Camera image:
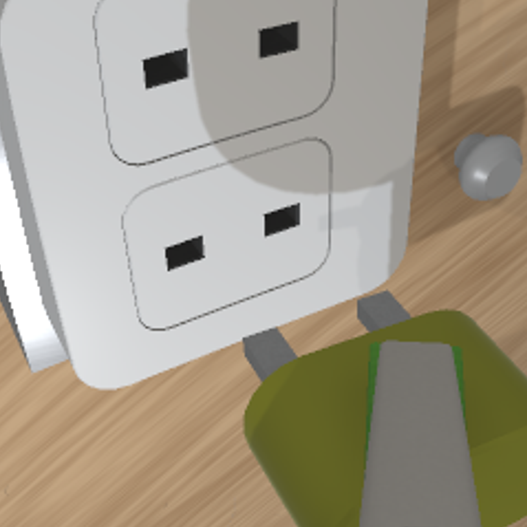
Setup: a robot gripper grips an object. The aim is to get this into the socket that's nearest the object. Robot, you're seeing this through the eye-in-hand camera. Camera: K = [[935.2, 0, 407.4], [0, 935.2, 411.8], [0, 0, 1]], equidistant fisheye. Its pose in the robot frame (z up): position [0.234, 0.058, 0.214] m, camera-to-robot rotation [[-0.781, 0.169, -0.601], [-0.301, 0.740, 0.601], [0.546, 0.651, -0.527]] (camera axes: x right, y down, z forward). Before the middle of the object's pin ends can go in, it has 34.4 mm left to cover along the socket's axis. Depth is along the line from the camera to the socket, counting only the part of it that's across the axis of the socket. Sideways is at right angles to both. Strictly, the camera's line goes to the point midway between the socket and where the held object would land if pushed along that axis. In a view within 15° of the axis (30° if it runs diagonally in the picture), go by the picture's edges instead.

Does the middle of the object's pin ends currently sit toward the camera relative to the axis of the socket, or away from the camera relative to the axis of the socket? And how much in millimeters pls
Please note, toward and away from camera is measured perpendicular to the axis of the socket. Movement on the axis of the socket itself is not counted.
Toward, 3.8 mm

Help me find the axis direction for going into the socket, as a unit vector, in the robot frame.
[0.00, 0.00, -1.00]

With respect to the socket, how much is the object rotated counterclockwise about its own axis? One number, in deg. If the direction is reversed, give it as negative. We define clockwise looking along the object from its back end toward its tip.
0

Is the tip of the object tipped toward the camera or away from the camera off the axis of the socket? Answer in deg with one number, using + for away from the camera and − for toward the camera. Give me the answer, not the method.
+5

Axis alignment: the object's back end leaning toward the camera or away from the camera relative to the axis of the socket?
Toward

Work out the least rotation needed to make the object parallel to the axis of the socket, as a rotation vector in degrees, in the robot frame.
[-2, -4, 0]

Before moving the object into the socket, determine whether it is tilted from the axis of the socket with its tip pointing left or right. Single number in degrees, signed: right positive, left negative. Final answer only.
+2

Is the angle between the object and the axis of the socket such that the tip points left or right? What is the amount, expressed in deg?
Right, 2°

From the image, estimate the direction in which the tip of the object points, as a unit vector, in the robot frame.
[-0.08, 0.04, -1.00]

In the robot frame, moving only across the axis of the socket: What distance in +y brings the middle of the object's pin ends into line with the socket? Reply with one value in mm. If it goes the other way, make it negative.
+4.1

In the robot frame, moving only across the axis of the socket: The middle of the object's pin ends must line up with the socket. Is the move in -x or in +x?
-x

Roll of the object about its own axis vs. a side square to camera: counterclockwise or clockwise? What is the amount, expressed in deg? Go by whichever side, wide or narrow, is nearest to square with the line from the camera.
Clockwise, 26°
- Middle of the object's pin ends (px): (316, 320)
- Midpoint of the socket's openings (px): (234, 236)
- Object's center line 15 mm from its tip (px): (355, 371)
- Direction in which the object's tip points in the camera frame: [-0.50, -0.63, 0.60]
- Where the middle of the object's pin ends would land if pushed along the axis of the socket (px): (233, 219)
